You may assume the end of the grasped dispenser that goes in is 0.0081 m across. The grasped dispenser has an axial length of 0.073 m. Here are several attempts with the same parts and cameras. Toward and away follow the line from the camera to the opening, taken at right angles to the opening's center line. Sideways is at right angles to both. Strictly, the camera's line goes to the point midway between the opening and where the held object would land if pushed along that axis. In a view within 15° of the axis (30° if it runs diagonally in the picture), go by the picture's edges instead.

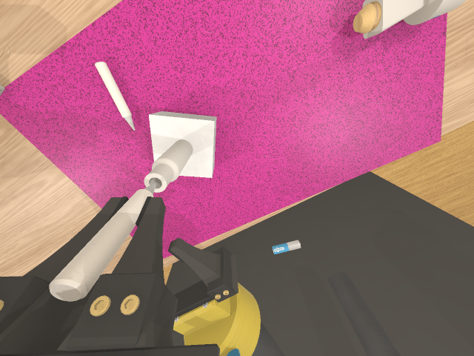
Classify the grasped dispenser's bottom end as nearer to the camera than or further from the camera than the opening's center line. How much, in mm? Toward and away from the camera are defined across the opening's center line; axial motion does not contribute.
0.0 mm
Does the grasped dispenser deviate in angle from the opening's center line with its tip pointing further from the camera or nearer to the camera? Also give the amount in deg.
0°
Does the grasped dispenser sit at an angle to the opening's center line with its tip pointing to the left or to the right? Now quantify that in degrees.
0°
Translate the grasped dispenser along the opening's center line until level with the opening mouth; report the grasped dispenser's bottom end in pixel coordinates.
[155, 183]

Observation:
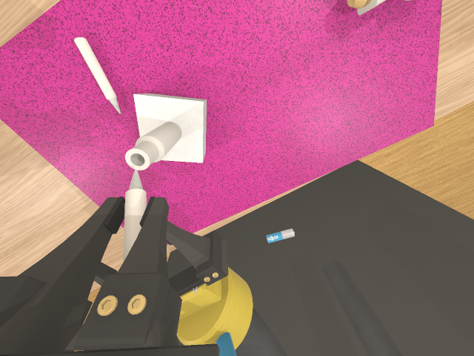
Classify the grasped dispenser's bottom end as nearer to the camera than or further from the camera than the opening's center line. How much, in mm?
Further, 3.3 mm
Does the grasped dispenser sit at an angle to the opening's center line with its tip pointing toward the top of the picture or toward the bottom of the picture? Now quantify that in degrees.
Up, 32°
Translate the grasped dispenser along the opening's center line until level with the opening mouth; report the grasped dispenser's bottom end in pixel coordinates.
[139, 167]
